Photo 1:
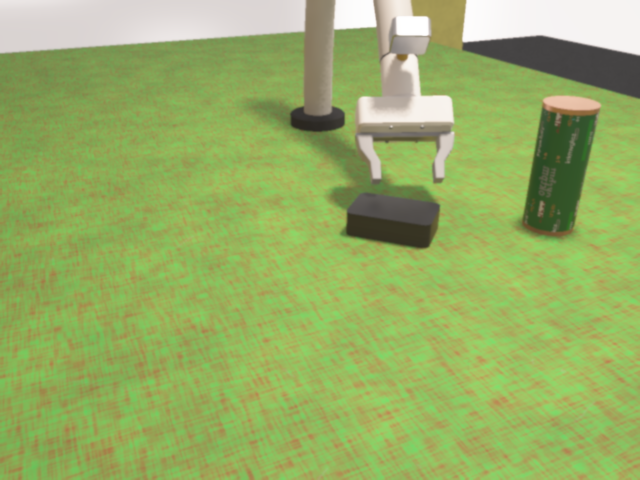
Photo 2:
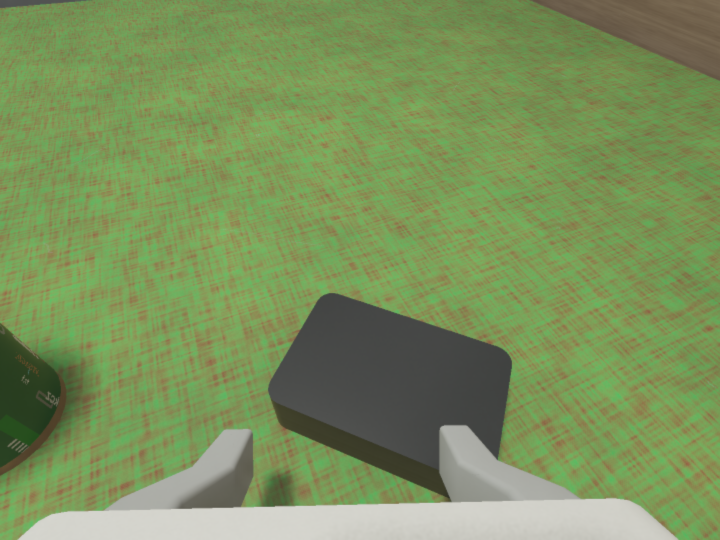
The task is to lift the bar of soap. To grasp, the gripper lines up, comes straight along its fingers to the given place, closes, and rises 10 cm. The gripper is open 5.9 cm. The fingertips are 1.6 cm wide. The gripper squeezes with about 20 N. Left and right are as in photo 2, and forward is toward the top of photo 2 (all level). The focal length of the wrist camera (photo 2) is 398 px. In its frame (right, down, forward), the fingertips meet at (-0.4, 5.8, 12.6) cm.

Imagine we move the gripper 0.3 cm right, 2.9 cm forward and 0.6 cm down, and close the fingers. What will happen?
The fingers miss it, and close on air.

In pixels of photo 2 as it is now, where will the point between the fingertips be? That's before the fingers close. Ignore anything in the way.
(357, 376)

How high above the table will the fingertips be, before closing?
3.6 cm

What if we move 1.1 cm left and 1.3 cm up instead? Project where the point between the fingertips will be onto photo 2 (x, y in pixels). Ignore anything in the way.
(310, 438)

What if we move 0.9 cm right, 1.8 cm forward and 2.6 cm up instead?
(377, 362)

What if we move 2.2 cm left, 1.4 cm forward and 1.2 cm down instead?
(286, 421)

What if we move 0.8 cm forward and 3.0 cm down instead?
(347, 455)

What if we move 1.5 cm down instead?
(347, 467)

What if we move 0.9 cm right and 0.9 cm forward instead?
(374, 424)
